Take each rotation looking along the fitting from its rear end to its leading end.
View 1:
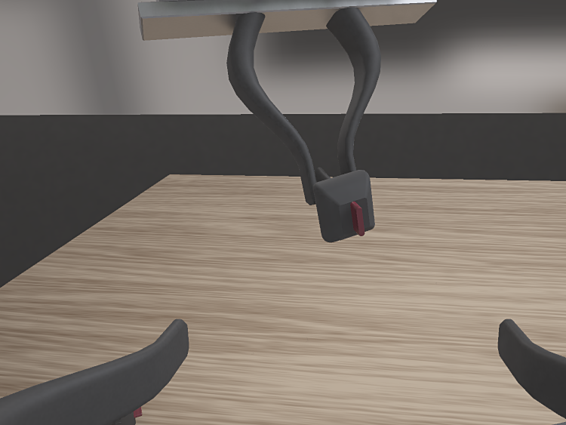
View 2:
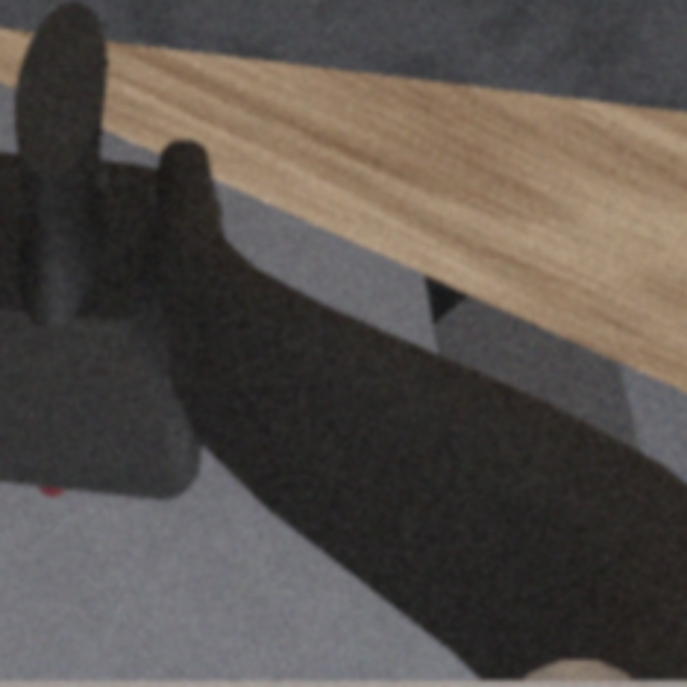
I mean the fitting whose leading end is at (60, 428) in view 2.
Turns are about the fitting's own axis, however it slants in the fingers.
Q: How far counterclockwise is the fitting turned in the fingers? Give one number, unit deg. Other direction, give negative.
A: -7.4
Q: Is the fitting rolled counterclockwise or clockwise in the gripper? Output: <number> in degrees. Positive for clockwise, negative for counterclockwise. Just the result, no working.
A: 7.4
